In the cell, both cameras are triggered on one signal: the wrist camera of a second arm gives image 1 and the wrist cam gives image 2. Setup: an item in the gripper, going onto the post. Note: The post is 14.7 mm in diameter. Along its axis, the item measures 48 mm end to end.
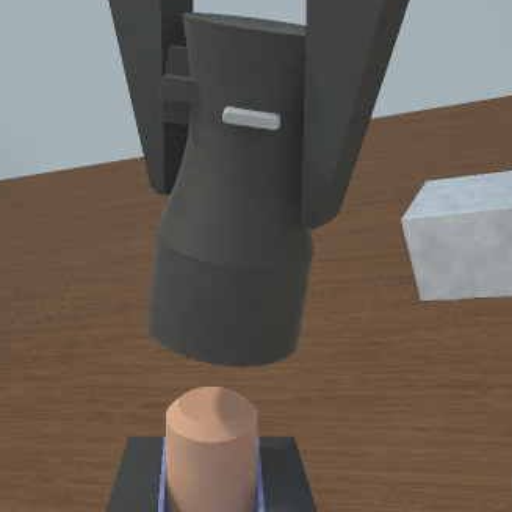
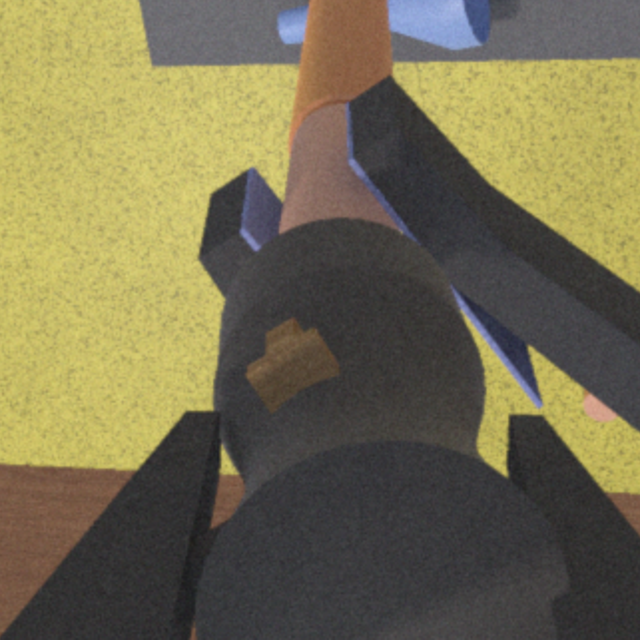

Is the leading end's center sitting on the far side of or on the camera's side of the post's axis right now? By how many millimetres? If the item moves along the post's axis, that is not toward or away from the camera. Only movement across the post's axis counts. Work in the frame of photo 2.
2 mm to the camera's side
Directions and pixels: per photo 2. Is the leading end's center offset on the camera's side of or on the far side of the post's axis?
Camera's side
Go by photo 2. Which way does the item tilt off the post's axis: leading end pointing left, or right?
Left
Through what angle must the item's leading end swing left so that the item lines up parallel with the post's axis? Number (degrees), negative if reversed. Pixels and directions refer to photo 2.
-4
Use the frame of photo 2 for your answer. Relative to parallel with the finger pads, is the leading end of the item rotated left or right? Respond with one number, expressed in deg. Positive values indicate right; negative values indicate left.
-5
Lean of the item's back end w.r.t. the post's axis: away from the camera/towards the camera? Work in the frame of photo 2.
Towards
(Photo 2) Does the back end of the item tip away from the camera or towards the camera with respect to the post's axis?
Towards
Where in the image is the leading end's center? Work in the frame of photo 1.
(222, 331)
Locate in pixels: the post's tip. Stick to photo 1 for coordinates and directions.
(211, 404)
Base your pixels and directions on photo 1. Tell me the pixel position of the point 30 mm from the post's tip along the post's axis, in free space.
(212, 226)
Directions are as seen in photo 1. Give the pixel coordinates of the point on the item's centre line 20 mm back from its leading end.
(239, 210)
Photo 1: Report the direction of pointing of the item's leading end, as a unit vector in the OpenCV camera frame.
[-0.13, 0.97, 0.20]
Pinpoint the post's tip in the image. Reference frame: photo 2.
(337, 295)
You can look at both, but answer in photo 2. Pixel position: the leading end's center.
(340, 331)
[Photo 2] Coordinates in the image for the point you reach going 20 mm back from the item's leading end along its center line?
(353, 420)
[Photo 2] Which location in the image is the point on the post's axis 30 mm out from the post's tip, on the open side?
(331, 451)
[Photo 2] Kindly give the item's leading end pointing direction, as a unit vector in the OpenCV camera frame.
[-0.06, -0.19, 0.98]
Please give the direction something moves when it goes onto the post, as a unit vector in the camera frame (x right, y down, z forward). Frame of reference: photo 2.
[0.01, -0.29, 0.96]
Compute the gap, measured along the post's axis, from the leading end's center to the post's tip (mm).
12
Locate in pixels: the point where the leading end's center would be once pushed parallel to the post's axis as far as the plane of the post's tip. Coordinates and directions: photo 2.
(341, 278)
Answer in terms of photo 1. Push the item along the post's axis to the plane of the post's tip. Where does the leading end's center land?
(221, 399)
